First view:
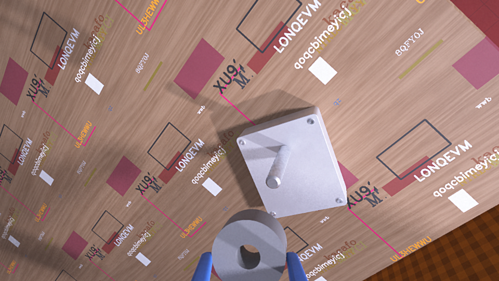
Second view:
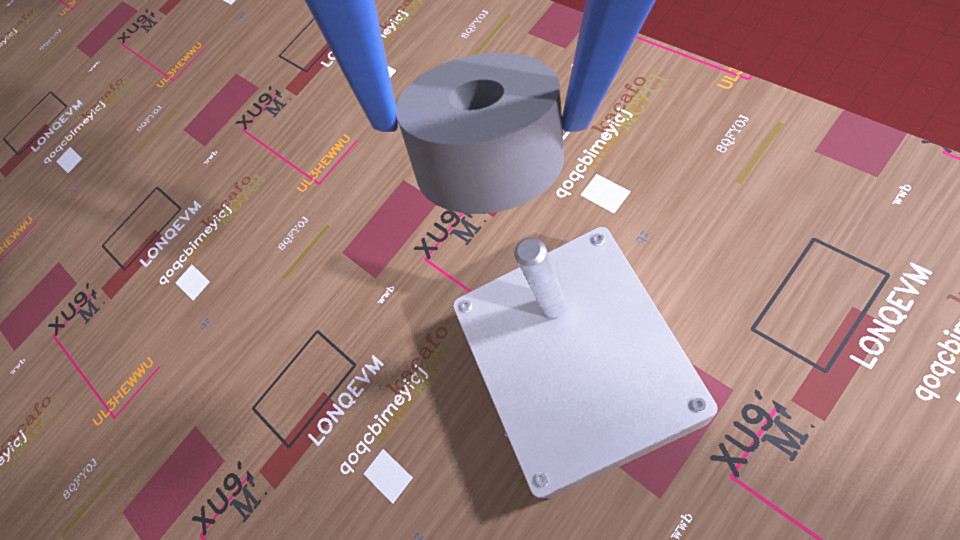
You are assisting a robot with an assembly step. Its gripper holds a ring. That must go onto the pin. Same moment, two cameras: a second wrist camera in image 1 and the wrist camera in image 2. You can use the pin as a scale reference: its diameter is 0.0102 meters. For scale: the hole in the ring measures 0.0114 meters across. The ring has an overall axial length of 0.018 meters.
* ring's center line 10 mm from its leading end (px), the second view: (482, 126)
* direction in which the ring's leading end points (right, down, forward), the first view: [0.16, -0.05, 0.99]
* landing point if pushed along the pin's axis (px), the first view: (273, 187)
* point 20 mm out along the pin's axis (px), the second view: (516, 220)
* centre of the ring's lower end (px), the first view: (253, 241)
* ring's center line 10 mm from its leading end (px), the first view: (250, 249)
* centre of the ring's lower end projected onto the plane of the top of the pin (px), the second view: (531, 258)
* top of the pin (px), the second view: (529, 249)
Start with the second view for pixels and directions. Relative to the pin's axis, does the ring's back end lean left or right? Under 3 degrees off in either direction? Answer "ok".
right
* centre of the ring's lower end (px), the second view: (489, 164)
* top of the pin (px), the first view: (272, 183)
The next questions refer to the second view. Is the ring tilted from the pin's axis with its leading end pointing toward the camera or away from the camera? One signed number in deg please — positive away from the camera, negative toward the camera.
-16
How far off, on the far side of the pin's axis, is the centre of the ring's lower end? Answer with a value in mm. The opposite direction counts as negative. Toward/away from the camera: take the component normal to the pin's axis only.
-3
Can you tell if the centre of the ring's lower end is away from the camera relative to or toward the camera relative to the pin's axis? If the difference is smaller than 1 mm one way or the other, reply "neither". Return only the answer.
toward
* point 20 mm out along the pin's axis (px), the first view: (266, 199)
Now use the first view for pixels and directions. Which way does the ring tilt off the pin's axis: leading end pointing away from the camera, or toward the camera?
away
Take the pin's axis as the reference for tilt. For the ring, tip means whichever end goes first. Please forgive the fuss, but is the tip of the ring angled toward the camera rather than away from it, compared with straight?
No
